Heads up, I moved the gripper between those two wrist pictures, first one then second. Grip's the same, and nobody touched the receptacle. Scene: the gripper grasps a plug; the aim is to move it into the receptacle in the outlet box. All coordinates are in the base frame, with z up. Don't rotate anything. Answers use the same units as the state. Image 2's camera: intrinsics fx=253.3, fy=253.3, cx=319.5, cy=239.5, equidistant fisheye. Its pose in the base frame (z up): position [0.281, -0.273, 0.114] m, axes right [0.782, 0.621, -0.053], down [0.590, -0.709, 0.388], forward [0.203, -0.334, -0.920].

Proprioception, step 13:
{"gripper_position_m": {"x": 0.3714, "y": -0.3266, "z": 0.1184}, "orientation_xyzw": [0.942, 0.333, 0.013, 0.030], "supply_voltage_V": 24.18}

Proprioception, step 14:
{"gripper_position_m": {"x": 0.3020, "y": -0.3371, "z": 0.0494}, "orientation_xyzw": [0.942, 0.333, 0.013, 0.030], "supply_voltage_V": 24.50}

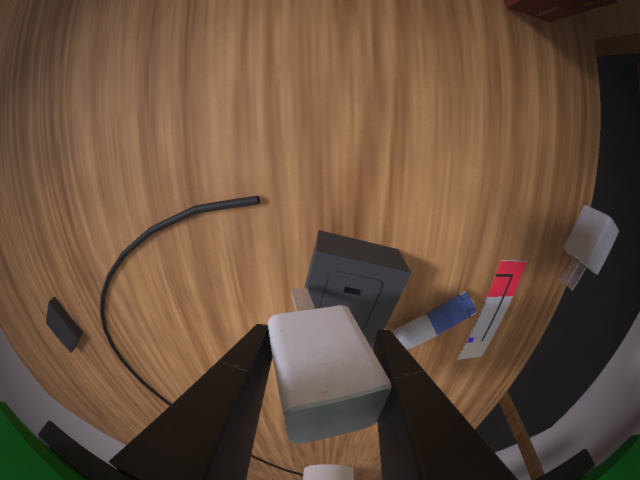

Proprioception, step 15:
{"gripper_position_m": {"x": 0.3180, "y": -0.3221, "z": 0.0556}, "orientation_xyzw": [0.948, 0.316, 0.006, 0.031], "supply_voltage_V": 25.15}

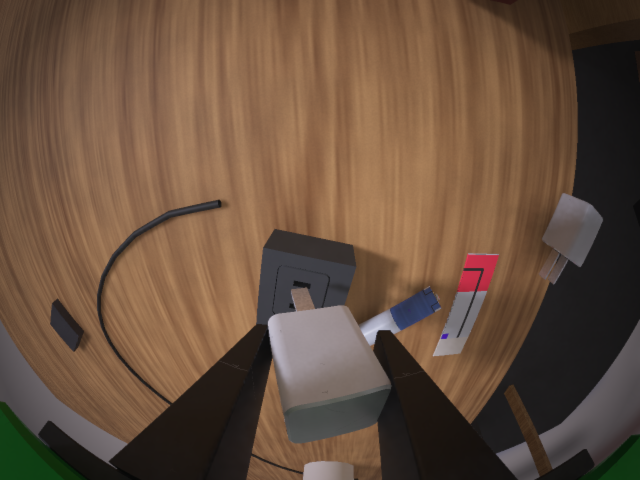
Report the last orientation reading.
[0.948, 0.316, 0.006, 0.031]
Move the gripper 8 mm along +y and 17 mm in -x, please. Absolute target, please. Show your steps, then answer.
Now at {"x": 0.3180, "y": -0.3221, "z": 0.0556}
Move by {"x": -0.0170, "y": 0.0080, "z": 0.0000}
x: 0.3180 - 0.0170 = 0.3010
y: -0.3221 + 0.0080 = -0.3141
z: 0.0556 + 0.0000 = 0.0556
Answer: {"x": 0.3010, "y": -0.3141, "z": 0.0556}
